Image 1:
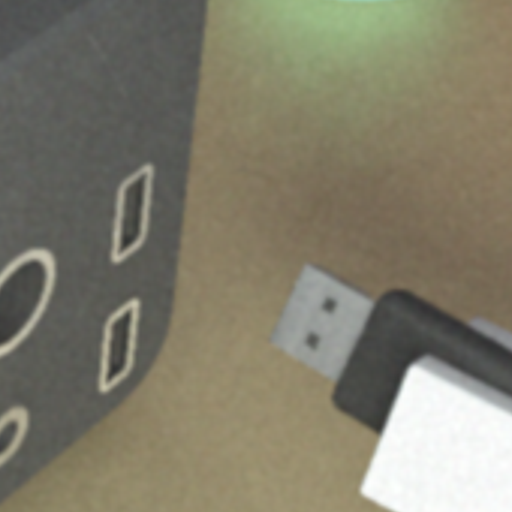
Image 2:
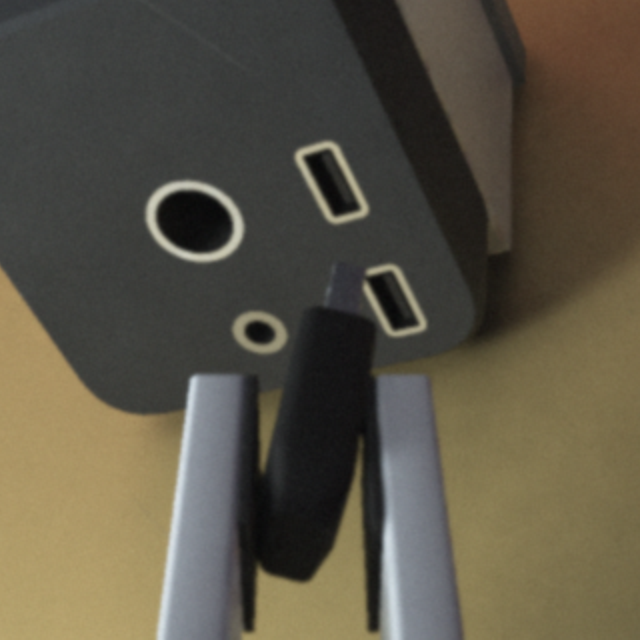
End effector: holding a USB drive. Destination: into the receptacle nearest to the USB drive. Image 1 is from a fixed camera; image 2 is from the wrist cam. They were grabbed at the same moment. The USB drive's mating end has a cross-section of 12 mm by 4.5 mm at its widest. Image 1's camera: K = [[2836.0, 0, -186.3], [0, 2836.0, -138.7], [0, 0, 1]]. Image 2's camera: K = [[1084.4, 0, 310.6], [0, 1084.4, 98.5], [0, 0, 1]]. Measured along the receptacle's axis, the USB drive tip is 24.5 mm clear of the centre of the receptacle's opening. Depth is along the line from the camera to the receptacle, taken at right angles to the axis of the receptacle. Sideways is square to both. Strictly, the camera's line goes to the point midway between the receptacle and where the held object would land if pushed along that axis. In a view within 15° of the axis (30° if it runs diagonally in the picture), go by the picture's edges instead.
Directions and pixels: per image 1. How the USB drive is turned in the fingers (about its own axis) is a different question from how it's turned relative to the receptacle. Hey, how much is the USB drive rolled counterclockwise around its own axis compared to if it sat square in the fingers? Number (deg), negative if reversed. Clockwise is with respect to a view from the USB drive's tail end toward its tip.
-10
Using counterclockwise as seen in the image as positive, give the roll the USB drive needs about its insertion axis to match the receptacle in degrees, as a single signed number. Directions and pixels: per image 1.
34
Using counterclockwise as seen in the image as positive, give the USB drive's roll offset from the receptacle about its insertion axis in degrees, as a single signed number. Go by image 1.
-34
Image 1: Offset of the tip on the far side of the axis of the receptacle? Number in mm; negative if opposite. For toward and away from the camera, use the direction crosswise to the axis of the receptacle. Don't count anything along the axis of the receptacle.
5.2
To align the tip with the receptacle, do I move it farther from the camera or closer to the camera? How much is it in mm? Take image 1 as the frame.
5.2 mm closer
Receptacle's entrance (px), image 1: [132, 213]
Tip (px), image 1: [293, 302]
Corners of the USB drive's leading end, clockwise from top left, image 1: [305, 262], [319, 262], [281, 341], [267, 341]
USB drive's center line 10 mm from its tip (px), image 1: [355, 339]
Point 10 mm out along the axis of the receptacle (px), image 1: [190, 248]
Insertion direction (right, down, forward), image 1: [-0.72, -0.40, 0.56]
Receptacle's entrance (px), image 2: [332, 183]
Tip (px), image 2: [343, 296]
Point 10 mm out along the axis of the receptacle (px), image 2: [322, 221]
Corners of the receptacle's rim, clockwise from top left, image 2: [300, 155], [330, 146], [363, 210], [333, 218]
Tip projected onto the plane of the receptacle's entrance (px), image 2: [364, 192]
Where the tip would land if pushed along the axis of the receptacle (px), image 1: [149, 216]
